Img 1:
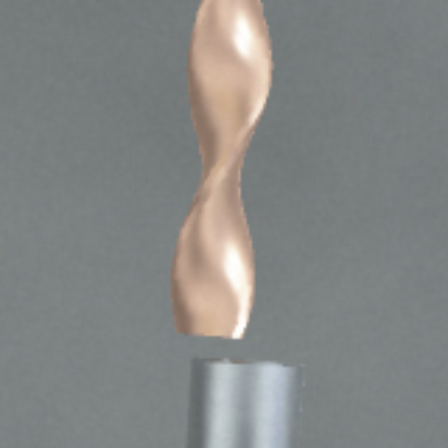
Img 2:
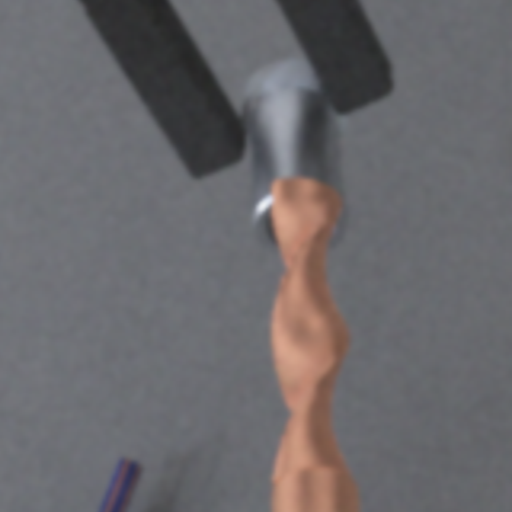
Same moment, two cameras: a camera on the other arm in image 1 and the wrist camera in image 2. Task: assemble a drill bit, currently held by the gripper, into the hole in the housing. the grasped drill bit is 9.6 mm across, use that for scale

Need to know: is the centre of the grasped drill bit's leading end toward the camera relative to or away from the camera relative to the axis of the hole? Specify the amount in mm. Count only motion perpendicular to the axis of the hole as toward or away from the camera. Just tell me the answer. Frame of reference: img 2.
9 mm toward
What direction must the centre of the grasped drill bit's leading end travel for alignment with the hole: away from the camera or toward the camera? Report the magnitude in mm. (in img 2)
9 mm away
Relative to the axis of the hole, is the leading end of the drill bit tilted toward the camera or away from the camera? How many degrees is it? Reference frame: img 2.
0 deg
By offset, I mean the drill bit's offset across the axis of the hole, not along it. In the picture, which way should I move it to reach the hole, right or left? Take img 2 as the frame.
left
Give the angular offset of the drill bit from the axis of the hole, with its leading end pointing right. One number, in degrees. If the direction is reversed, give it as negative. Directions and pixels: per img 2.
1
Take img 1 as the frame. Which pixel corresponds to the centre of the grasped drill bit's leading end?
(208, 335)
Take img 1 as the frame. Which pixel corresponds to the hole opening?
(247, 360)
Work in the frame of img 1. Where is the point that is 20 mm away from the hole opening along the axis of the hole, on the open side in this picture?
(257, 192)
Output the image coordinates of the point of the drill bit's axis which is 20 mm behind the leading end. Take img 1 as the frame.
(222, 157)
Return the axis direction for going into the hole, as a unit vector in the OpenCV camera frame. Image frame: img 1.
[-0.06, 1.00, 0.01]
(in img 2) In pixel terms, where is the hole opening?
(300, 226)
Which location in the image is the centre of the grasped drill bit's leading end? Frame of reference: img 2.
(306, 191)
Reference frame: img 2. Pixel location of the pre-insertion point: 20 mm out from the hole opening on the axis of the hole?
(307, 330)
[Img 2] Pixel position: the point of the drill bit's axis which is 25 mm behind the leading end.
(310, 328)
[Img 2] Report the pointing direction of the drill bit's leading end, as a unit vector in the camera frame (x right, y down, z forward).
[-0.03, -0.78, 0.62]
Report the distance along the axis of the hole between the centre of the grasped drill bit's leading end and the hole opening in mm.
3 mm
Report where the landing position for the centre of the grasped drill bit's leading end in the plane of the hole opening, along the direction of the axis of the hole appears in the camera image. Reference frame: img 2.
(306, 179)
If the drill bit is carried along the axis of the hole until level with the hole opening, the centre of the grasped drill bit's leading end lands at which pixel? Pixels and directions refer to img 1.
(207, 358)
